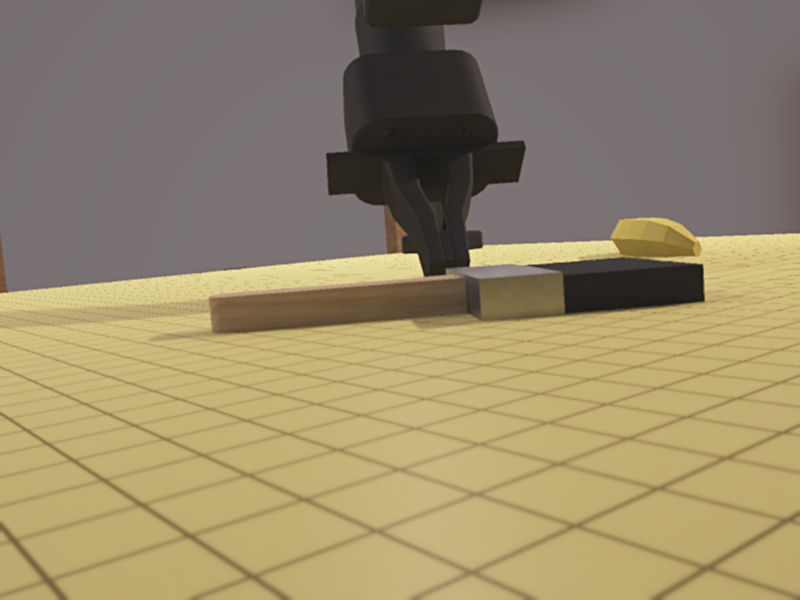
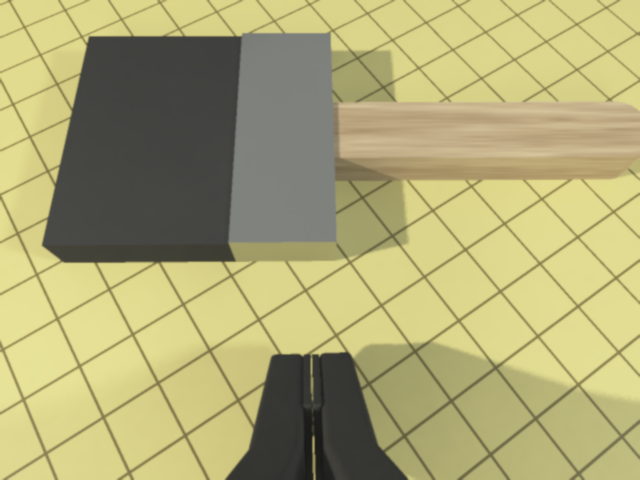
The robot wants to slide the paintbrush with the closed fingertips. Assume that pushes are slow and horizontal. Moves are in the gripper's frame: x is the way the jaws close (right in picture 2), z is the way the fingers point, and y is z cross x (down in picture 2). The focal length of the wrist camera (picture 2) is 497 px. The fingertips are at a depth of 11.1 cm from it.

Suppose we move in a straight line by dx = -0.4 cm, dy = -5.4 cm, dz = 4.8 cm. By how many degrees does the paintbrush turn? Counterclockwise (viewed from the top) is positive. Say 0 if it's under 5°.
0
